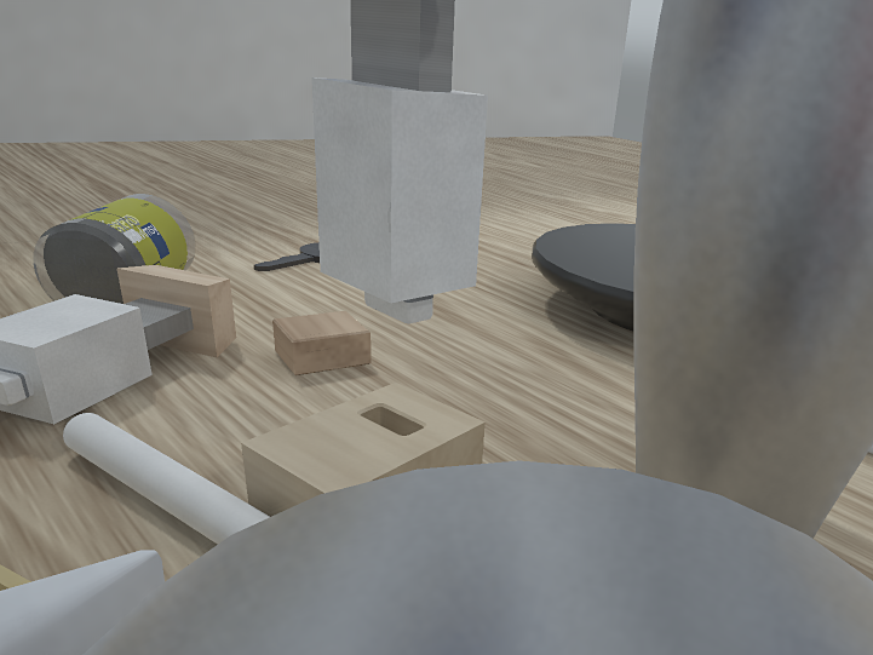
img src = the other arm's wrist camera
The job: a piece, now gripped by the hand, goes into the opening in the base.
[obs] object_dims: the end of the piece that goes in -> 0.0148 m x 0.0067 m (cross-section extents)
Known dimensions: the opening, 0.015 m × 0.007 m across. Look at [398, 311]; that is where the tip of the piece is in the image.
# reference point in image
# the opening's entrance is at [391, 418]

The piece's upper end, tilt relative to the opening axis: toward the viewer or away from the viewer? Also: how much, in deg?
1 degree away
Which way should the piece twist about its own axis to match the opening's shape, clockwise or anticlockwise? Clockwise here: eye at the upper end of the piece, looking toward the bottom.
anticlockwise
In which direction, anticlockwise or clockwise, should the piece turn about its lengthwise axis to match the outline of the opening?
anticlockwise
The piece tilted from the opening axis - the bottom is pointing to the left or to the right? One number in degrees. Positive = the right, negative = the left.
0
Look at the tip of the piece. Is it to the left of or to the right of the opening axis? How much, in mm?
1.4 mm right
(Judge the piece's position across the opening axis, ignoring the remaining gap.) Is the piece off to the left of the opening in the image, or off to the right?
It's off to the right.
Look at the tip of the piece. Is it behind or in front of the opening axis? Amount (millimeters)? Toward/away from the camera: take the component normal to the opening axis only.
6.1 mm in front
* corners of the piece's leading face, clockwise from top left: [364, 304], [389, 299], [432, 318], [407, 324]
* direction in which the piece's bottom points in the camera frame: [-0.09, 0.88, 0.47]
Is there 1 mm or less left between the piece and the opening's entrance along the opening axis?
no
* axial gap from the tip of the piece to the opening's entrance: 28.0 mm
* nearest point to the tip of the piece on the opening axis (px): [391, 301]
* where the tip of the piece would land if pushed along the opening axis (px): [397, 431]
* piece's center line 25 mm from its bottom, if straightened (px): [398, 182]
